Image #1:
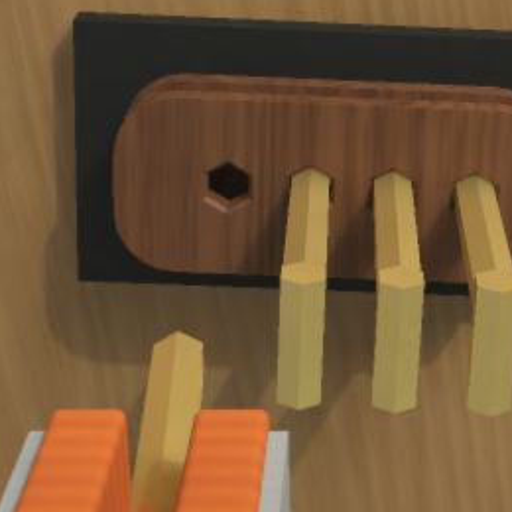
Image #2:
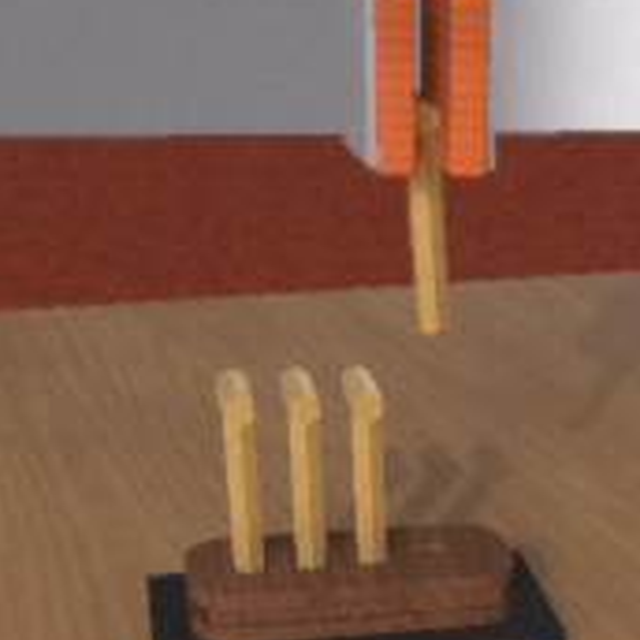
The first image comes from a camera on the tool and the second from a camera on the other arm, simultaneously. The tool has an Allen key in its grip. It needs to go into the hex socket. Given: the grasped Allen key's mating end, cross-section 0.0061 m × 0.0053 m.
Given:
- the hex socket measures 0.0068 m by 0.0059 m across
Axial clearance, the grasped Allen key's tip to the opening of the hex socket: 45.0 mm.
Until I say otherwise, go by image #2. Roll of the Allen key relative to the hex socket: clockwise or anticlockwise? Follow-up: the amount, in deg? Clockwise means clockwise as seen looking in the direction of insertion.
Anticlockwise, 3 degrees
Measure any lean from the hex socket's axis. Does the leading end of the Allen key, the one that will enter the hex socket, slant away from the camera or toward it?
away
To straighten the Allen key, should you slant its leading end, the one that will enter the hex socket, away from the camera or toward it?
toward
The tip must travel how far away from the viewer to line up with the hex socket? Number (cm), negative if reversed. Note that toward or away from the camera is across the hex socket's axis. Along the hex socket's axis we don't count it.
-0.09
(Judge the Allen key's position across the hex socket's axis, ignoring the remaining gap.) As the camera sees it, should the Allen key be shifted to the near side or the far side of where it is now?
the near side
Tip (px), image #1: [179, 355]
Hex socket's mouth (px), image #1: [227, 187]
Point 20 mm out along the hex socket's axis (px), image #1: [214, 250]
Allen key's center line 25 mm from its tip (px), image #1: [165, 479]
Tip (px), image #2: [434, 329]
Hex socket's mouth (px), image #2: [430, 552]
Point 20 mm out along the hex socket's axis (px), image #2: [428, 457]
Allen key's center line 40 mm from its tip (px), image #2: [418, 106]
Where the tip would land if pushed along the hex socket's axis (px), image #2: [436, 550]
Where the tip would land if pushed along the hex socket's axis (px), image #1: [217, 191]
